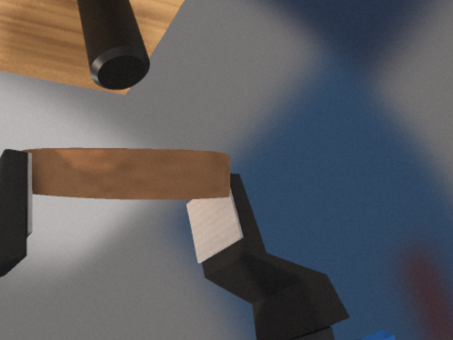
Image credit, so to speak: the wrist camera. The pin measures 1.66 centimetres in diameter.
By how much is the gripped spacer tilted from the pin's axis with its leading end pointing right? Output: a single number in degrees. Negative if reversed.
+14
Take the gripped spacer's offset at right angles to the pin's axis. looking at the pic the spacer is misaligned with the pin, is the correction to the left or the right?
to the right
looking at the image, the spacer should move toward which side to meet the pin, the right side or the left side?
the right side
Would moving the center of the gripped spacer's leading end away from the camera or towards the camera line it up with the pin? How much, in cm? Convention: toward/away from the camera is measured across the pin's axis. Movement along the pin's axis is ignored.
0.02 cm towards
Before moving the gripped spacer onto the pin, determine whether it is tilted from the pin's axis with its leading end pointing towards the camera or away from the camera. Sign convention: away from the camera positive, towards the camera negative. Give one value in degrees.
-28
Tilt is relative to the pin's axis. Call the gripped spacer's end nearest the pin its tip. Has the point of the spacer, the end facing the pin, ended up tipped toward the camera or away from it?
Toward the camera
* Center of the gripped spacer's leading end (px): (124, 158)
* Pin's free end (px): (121, 73)
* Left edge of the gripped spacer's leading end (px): (22, 154)
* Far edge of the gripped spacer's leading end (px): (138, 164)
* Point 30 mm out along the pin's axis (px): (143, 166)
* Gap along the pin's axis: 2.65 cm
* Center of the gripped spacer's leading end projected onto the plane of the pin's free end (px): (107, 77)
